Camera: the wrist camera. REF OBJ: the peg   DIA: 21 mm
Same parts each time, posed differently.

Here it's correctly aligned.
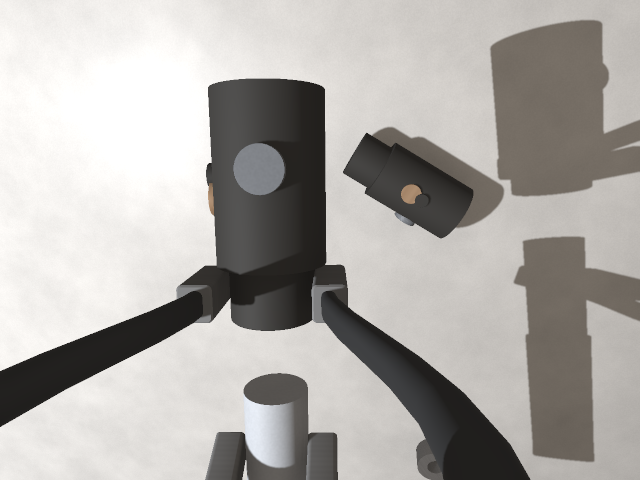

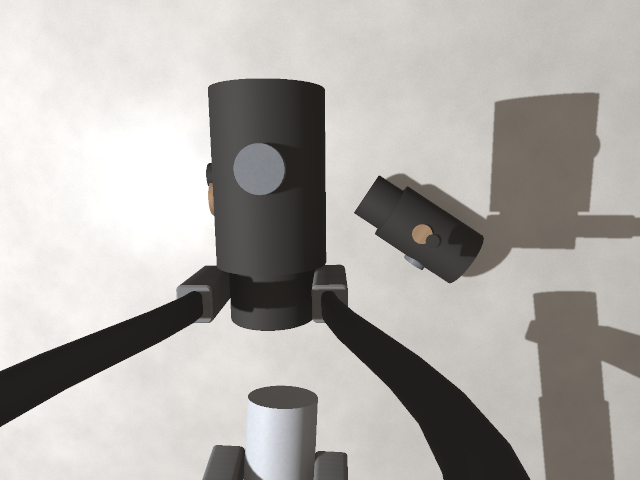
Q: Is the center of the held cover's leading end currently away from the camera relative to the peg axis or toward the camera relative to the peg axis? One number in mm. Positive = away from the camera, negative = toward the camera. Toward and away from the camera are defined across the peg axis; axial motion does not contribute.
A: 7

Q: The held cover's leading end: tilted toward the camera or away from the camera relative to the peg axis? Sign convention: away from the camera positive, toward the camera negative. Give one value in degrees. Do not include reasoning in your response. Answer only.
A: 11

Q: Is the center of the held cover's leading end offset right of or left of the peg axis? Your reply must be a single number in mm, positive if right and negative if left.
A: -4

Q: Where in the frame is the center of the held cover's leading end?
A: (273, 315)

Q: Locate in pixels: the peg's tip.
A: (283, 396)

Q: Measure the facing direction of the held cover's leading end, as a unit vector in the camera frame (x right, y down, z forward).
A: [0.01, 0.99, 0.16]

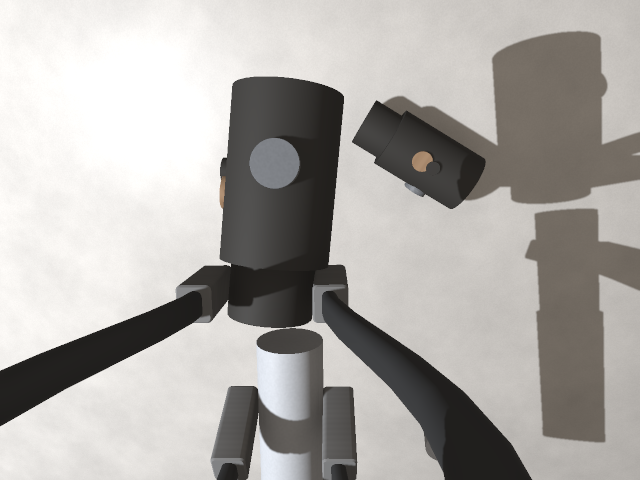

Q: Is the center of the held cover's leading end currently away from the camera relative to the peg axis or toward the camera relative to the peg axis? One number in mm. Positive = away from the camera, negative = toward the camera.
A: 2

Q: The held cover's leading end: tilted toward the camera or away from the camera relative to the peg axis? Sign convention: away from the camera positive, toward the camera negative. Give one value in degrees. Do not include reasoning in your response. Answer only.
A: -4

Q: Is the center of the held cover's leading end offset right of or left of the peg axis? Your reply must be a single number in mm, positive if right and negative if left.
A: -6

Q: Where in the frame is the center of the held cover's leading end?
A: (270, 315)

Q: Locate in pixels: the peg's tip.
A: (289, 340)

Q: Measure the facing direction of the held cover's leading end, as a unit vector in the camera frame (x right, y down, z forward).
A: [-0.09, 0.99, 0.08]

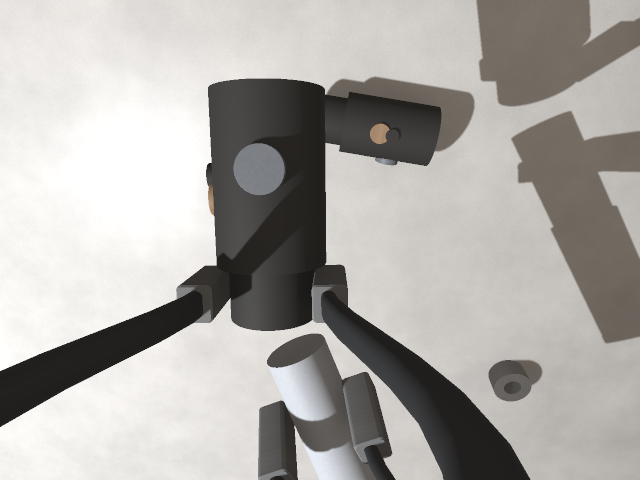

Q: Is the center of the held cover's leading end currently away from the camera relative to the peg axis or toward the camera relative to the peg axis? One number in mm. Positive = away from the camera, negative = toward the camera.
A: -5

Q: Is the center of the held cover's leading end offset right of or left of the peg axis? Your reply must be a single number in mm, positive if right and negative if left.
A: -2

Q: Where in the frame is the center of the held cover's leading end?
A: (273, 315)

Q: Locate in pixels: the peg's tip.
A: (295, 349)

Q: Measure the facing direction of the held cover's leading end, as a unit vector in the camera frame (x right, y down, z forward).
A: [0.01, 0.99, 0.16]

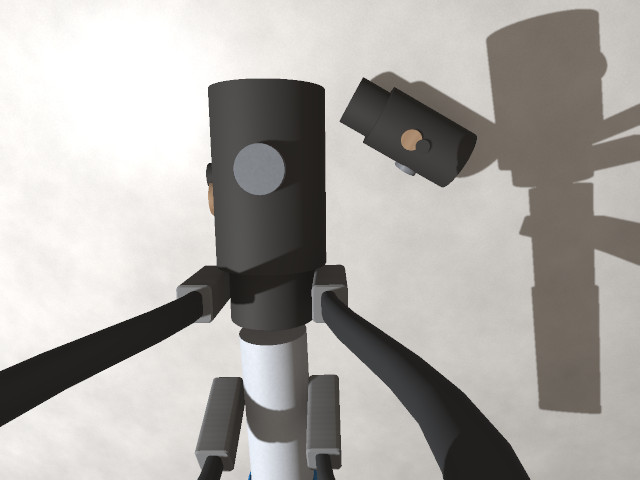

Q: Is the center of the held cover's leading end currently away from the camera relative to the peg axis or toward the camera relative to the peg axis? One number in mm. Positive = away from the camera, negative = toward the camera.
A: 3

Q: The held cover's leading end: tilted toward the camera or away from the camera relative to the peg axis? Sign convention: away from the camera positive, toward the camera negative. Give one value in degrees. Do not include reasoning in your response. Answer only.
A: -3

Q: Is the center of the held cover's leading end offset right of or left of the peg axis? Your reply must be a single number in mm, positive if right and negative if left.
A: 1

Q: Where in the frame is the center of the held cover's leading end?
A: (273, 315)

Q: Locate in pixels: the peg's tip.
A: (273, 330)

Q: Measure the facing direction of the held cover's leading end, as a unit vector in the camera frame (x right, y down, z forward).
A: [0.01, 0.99, 0.16]

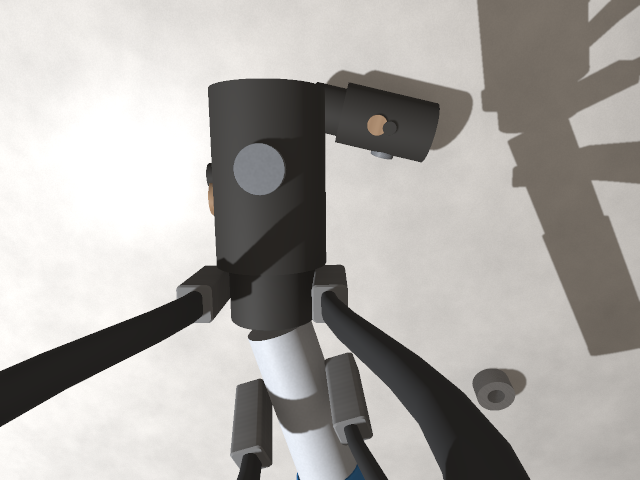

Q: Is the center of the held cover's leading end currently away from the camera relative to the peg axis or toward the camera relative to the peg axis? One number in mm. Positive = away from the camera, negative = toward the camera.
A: -2

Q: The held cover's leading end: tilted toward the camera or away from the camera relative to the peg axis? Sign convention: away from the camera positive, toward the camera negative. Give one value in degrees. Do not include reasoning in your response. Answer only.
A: 4

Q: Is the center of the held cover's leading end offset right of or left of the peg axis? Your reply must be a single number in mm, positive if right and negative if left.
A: 0

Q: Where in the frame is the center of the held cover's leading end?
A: (273, 315)

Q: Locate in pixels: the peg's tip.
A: (278, 325)

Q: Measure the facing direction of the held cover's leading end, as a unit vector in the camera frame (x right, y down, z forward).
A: [0.01, 0.99, 0.16]

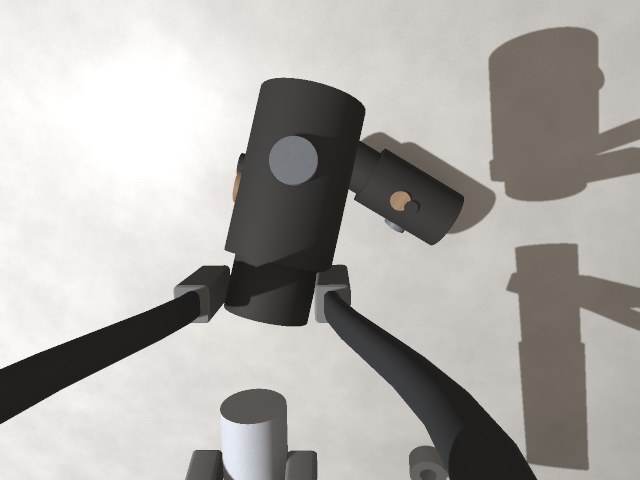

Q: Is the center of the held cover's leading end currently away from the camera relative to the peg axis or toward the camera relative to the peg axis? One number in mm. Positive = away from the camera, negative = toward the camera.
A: 2

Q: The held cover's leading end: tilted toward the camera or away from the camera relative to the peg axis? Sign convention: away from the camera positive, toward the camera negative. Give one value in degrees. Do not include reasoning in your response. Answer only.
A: -8

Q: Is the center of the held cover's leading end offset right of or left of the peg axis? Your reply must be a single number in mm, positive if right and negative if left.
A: 5

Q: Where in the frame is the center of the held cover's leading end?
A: (265, 314)

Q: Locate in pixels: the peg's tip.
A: (253, 405)

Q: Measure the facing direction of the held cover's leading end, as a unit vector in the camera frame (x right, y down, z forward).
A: [-0.22, 0.98, -0.01]

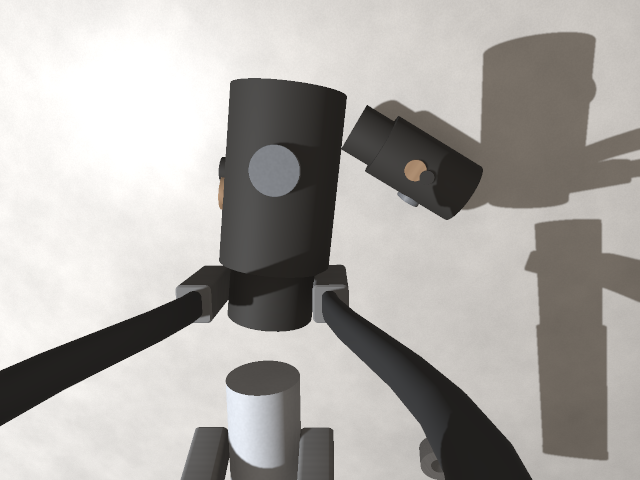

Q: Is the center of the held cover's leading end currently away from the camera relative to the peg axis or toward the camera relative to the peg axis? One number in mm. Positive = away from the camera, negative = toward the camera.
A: 17

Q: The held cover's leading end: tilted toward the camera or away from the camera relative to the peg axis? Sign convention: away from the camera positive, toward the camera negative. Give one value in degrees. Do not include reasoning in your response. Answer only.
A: 1

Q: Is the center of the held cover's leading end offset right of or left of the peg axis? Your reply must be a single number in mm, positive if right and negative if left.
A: 3

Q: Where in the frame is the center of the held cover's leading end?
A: (269, 315)

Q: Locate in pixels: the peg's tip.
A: (263, 376)

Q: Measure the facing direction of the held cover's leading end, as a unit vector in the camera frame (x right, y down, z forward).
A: [-0.10, 0.98, 0.17]
